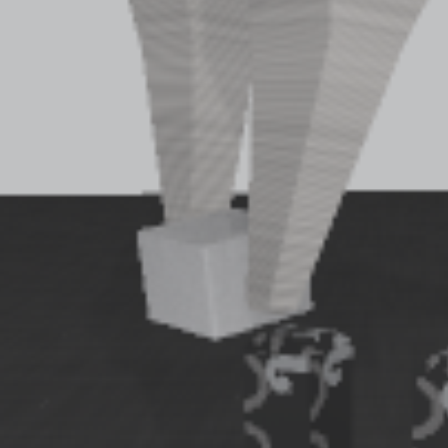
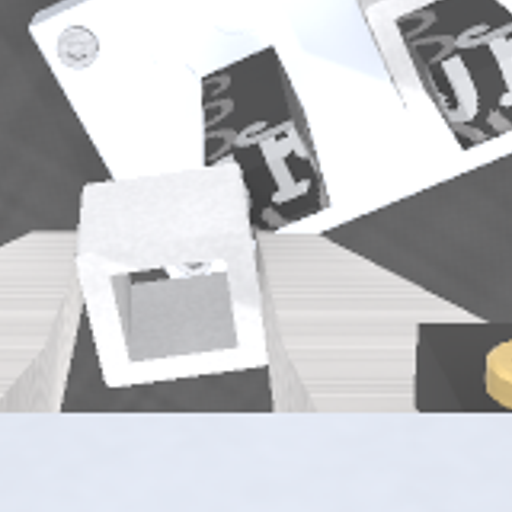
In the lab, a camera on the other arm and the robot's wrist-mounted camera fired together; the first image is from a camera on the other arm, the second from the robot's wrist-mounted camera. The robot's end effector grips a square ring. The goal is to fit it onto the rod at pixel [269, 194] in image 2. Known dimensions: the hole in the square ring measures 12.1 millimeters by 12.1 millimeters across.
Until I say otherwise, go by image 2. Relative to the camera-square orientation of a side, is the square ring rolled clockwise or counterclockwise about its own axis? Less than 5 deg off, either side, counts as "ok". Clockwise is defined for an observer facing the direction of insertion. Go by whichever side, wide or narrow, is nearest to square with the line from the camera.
Counterclockwise
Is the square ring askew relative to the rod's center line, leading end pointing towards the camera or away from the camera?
Towards
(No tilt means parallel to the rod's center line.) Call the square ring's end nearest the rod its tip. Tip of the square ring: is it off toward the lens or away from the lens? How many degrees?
Toward the lens, 6°
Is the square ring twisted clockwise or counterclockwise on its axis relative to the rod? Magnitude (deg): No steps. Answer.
17 deg clockwise
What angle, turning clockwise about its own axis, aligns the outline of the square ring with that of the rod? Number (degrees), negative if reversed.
-17
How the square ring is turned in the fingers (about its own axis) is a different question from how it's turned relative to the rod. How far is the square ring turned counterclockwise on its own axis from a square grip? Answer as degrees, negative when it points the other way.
8
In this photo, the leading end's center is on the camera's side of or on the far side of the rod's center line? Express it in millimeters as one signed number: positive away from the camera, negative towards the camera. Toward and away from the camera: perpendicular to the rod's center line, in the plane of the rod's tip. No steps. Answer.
4
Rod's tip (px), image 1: (296, 331)
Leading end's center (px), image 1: (230, 314)
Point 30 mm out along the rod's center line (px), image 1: (290, 122)
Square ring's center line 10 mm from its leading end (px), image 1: (222, 250)
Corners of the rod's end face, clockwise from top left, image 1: (259, 334), (290, 324), (333, 329), (304, 339)
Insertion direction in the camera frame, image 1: [0.02, 0.96, 0.28]
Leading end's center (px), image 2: (172, 237)
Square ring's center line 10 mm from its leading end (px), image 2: (174, 289)
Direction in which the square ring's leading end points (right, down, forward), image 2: [-0.04, -0.46, 0.89]
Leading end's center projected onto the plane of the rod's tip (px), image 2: (172, 231)
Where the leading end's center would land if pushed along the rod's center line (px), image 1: (231, 323)
